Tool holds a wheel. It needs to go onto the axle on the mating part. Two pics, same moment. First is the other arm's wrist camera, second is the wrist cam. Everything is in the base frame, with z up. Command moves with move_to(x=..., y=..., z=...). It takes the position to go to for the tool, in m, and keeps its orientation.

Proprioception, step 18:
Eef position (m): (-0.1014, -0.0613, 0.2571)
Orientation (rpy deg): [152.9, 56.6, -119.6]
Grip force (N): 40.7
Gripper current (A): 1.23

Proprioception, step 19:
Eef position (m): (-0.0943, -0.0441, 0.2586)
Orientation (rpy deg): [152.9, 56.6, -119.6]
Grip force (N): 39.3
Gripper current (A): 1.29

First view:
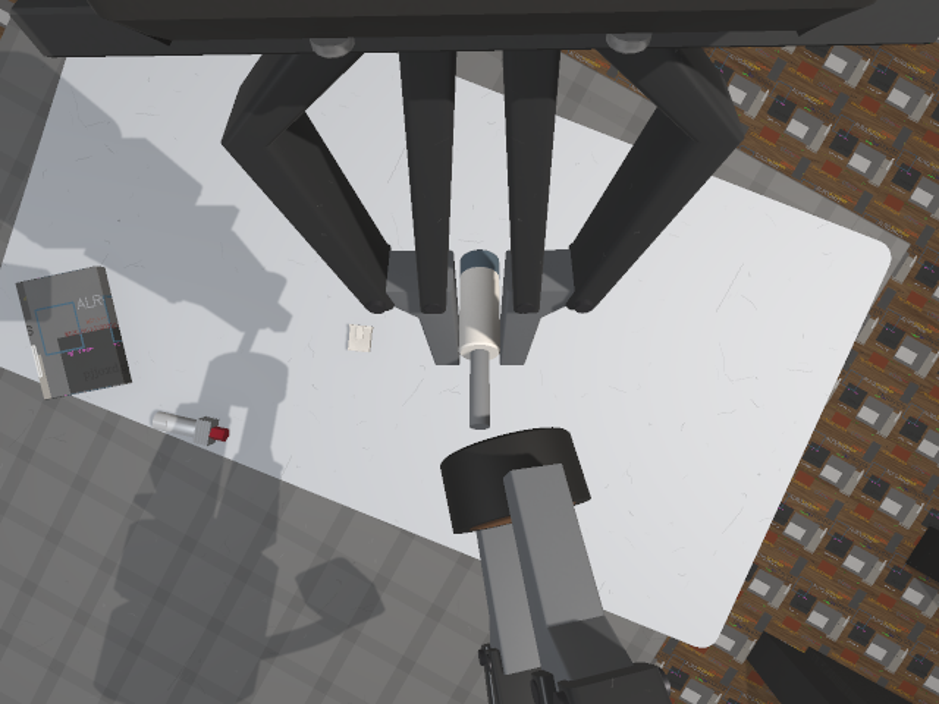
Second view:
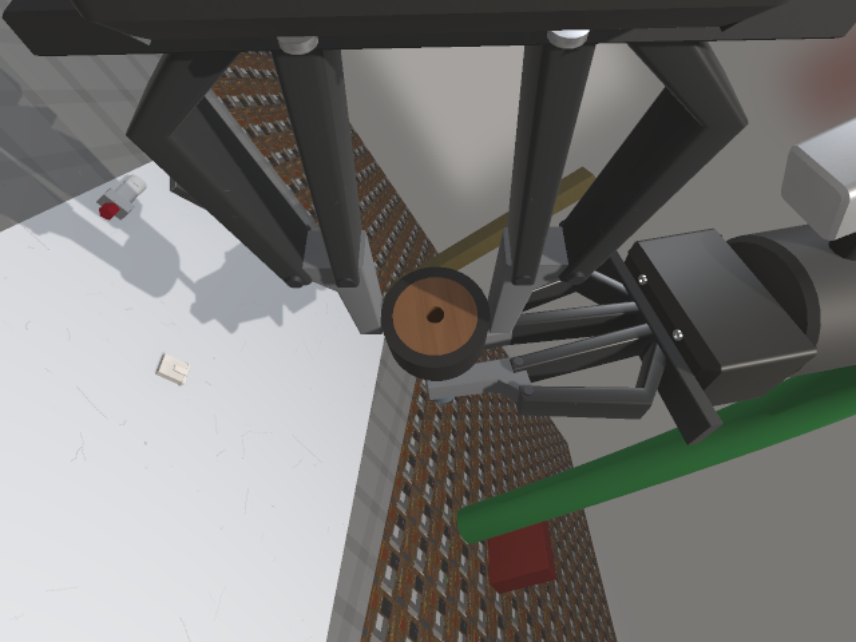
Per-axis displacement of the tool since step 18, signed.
(0.0071, 0.0172, 0.0015)
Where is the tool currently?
(-0.0943, -0.0441, 0.2586)
